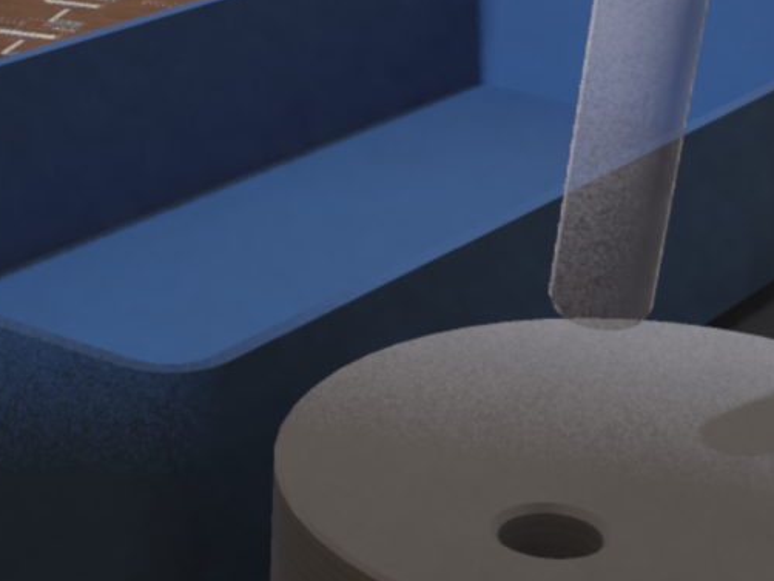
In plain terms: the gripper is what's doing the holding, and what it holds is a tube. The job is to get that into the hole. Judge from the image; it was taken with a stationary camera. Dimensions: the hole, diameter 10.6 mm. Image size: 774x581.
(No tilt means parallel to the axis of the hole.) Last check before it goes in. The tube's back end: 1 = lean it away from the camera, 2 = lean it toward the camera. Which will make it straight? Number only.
1
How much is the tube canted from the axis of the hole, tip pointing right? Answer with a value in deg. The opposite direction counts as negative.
-4
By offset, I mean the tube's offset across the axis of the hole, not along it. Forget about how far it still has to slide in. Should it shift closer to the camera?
Yes
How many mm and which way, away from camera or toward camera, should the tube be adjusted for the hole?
3 mm toward the camera.
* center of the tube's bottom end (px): (599, 306)
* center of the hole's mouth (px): (551, 530)
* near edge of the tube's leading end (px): (597, 329)
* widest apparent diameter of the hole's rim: 106 px
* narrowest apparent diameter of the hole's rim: 48 px
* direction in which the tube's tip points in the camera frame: [-0.14, 0.84, 0.52]
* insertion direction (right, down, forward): [-0.08, 0.91, 0.40]
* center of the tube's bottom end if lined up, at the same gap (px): (569, 315)
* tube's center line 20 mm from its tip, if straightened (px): (616, 107)
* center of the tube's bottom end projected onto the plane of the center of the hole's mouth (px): (580, 519)
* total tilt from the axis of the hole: 8°
